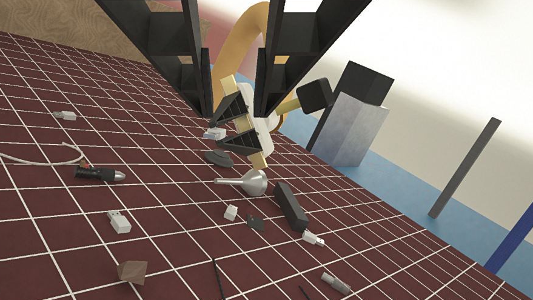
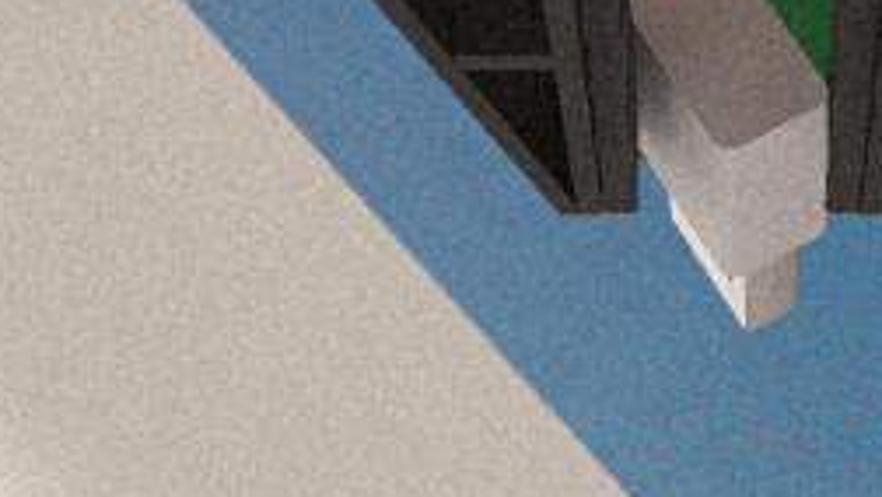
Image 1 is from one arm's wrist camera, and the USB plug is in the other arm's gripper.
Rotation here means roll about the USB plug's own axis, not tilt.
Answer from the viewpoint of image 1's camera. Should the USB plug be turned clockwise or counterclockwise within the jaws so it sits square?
counterclockwise
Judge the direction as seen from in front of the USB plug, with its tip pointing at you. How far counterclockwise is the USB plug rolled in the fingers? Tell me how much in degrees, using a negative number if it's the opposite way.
-30
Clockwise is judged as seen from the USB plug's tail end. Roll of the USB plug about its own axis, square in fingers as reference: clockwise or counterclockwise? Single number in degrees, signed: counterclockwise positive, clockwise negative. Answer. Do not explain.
30
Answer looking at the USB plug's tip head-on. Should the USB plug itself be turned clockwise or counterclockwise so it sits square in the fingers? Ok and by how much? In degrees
30° counterclockwise
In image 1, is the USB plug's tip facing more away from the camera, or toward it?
toward
